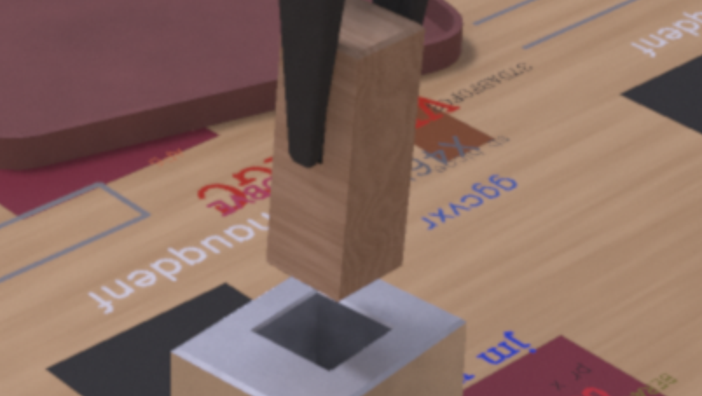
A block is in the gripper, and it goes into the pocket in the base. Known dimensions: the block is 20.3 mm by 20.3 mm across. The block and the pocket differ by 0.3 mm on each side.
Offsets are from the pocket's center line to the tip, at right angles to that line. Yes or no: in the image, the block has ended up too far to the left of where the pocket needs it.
No

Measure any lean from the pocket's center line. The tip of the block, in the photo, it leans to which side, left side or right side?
left

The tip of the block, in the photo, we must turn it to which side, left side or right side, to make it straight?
right

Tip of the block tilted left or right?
Left
